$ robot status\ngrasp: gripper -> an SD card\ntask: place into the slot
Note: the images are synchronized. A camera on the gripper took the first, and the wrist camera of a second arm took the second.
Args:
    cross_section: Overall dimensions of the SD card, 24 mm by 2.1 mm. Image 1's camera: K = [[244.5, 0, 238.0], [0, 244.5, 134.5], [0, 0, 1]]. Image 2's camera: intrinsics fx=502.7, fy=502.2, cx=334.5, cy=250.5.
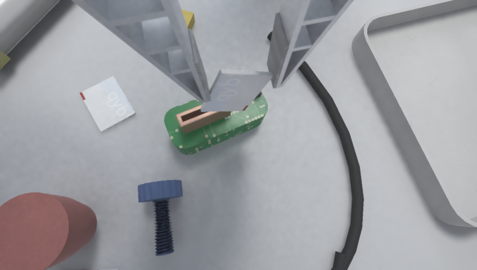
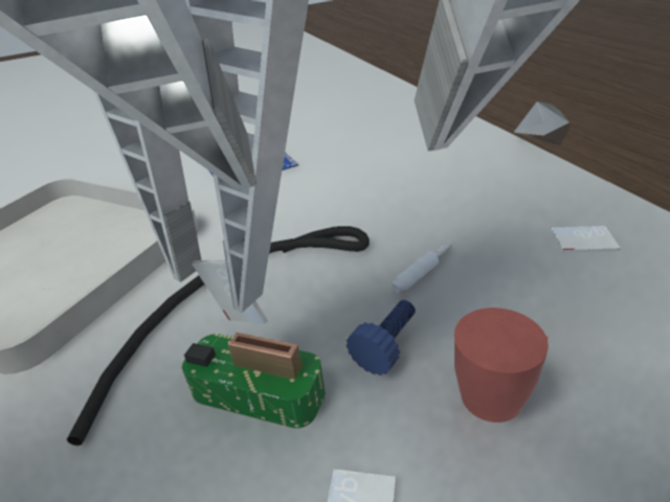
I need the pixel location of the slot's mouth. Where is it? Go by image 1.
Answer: (203, 110)

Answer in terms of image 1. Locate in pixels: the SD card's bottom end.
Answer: (223, 109)

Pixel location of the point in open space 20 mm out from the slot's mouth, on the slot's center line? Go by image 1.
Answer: (201, 94)

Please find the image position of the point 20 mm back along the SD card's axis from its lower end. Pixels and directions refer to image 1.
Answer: (237, 88)

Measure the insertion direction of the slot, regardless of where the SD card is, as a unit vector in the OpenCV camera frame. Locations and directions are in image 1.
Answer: [-0.07, 0.27, 0.96]

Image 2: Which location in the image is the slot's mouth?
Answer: (262, 343)

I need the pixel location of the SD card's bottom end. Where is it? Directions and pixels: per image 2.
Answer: (248, 320)

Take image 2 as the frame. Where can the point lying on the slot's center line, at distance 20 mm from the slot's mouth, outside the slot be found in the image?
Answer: (254, 308)

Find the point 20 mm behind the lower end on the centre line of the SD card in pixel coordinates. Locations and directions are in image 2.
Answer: (224, 284)

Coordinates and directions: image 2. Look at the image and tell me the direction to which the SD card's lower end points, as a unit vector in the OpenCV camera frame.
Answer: [0.40, 0.81, 0.44]

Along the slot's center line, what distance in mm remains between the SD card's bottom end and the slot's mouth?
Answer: 5.9 mm

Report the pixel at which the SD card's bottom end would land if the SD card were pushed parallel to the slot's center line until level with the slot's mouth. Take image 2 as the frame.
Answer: (250, 330)

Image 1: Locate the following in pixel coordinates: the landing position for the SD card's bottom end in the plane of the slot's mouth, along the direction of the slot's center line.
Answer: (223, 113)

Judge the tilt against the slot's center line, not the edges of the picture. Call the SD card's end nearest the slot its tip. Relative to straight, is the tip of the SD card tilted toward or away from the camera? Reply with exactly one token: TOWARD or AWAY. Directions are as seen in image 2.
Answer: TOWARD

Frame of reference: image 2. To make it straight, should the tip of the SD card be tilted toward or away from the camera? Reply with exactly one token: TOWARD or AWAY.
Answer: AWAY

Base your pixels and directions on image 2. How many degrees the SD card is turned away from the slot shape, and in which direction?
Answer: 13.0° clockwise

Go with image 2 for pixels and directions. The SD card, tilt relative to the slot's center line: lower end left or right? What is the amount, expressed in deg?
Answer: 15.8 deg right

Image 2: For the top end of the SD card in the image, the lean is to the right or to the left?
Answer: left

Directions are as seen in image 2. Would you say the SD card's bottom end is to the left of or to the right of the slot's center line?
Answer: Left

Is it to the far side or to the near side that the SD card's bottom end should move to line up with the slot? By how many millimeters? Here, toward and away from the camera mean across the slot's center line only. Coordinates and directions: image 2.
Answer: 9.9 mm to the near side

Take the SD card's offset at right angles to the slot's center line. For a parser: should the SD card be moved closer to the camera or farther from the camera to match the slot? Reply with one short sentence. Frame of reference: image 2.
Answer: It should be moved closer to the camera.

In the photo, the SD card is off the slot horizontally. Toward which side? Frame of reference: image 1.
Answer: The right side

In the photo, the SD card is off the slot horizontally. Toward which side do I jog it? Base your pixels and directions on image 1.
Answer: The left side

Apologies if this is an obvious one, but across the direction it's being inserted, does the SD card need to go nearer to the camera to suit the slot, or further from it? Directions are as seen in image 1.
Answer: further

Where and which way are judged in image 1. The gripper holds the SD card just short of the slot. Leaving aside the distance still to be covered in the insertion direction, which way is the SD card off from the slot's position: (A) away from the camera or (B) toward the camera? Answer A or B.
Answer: B
